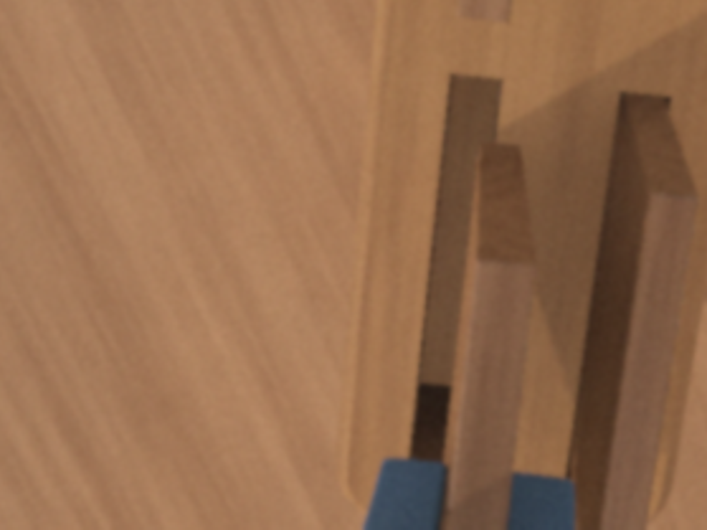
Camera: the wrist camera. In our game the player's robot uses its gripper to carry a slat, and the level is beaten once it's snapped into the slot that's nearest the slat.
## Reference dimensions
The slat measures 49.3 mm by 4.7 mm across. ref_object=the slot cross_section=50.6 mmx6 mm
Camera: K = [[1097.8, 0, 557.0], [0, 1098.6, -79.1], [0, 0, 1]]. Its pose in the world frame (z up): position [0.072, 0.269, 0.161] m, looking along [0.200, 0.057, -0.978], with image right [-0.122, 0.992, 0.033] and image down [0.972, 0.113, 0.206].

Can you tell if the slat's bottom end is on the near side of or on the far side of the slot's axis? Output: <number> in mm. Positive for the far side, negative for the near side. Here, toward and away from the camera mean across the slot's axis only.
6.6
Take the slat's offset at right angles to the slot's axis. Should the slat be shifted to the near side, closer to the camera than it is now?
Yes
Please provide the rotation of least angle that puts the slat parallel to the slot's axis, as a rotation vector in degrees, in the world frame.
[1, 10, 0]
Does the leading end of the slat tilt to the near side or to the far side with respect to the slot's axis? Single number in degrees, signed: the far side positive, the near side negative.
10
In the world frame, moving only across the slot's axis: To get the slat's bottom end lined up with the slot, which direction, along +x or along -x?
-x
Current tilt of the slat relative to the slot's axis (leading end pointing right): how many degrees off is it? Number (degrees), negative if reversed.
-1
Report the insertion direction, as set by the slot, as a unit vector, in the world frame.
[0.00, 0.00, -1.00]
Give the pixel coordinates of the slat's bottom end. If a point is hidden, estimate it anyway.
(476, 354)
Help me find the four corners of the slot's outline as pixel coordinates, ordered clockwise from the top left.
(450, 73), (503, 78), (456, 469), (407, 465)
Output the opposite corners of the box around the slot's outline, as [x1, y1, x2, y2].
[407, 73, 503, 469]
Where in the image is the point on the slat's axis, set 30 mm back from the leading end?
(472, 499)
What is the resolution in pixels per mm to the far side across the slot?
7.8
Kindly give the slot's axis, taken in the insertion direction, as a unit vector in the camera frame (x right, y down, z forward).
[-0.03, -0.21, 0.98]
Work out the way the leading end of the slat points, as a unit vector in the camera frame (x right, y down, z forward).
[-0.06, -0.03, 1.00]
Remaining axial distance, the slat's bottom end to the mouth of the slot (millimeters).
4.6 mm
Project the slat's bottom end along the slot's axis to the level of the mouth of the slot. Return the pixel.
(477, 332)
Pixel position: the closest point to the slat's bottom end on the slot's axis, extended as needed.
(451, 300)
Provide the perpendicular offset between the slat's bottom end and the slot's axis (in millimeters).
7.5 mm
